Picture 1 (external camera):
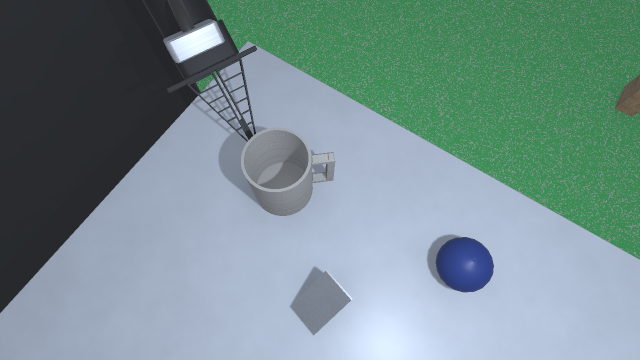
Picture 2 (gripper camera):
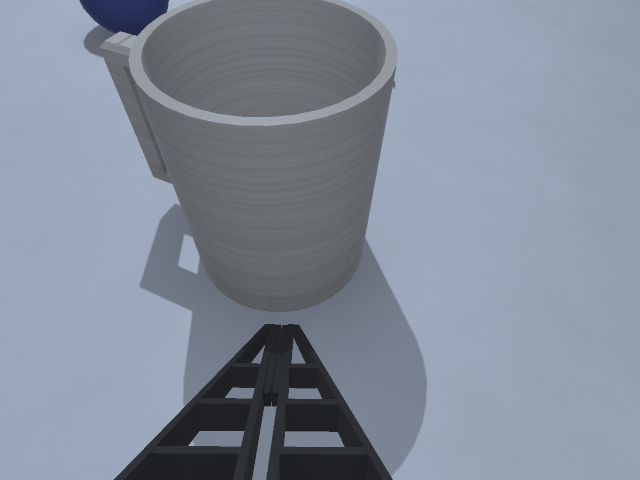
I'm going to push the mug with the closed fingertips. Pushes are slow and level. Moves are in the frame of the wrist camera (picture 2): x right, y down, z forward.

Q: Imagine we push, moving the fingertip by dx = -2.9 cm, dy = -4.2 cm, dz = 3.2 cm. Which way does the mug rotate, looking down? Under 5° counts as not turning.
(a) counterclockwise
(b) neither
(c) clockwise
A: c
